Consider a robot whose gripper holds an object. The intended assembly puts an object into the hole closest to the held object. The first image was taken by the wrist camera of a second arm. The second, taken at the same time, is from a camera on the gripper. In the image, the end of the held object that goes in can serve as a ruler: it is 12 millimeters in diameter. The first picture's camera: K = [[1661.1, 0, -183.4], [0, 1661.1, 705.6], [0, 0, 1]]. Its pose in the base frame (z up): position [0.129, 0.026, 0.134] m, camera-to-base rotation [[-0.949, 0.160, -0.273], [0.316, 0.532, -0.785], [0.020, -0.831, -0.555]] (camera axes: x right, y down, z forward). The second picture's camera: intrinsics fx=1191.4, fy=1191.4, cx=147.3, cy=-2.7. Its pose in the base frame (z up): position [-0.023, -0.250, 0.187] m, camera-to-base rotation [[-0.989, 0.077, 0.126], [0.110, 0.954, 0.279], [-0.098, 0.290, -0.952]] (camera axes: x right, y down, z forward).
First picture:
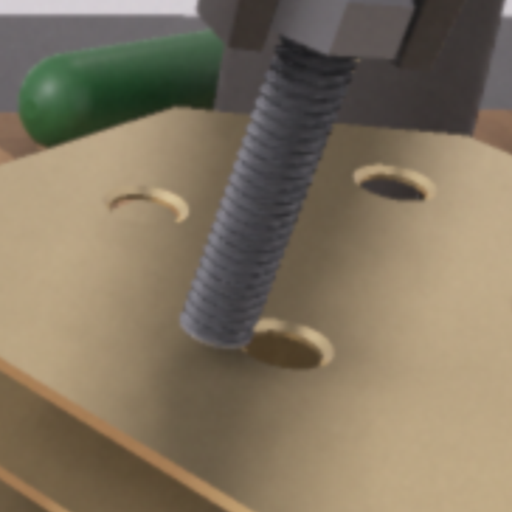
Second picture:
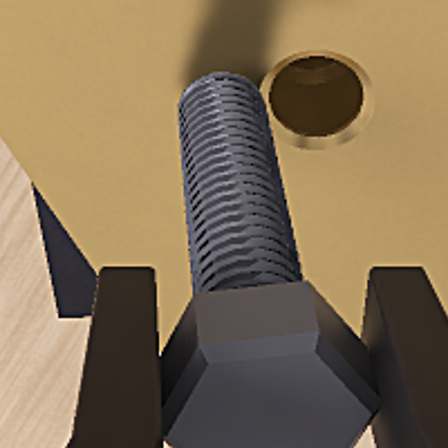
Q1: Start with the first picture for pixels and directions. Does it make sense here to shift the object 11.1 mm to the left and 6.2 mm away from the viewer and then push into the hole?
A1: No. That move goes the wrong way. Swing the object's tail end 5 degrees to the left and 3 degrees toward the viewer, pivoting on its tip. Move the object 11.1 mm to the right and 6.2 mm away from the viewer. Then guide it straight in.
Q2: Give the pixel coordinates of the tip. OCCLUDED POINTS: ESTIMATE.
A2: [214, 330]
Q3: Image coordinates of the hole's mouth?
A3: [284, 344]
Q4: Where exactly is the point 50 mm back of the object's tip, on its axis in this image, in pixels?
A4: [333, 9]
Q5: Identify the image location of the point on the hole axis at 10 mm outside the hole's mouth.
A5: [301, 287]
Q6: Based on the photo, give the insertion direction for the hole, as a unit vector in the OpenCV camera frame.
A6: [-0.07, 0.74, 0.67]
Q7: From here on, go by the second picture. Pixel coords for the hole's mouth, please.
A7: [316, 101]
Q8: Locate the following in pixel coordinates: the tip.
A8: [221, 108]
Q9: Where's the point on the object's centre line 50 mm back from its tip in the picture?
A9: [262, 382]
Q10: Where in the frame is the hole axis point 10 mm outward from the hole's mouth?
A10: [320, 141]
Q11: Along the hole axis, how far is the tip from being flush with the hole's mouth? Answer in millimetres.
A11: 2.9 mm
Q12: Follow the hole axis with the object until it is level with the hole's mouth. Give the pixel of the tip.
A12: [221, 97]
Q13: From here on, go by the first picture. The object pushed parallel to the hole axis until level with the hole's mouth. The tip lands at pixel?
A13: [210, 347]
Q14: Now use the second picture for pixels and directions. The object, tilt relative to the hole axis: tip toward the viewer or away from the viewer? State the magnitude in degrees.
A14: Toward, 1 degree
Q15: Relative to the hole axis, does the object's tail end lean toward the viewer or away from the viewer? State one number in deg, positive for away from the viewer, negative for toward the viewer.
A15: +1
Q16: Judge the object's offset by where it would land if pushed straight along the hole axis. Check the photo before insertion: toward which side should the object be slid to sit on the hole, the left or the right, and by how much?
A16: The right, 12.7 mm
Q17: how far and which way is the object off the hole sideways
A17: 12.7 mm left
